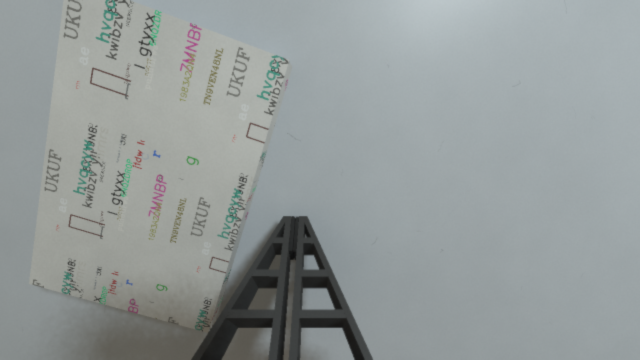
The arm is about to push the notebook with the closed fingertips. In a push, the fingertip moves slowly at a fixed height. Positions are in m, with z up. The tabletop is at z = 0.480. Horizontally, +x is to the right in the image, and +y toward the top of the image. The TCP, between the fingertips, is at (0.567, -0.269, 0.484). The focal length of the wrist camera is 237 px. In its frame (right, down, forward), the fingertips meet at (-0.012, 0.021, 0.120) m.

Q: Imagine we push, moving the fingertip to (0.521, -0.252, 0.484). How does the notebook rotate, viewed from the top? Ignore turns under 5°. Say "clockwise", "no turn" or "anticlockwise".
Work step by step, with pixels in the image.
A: The push goes from (295, 221) to (199, 190).
In the image, it goes mostly left.
The center of mass is at (156, 179).
The push's line passes through the center of mass.
Pushing left, through the center of mass, slides it with almost no turn.
Answer: no turn
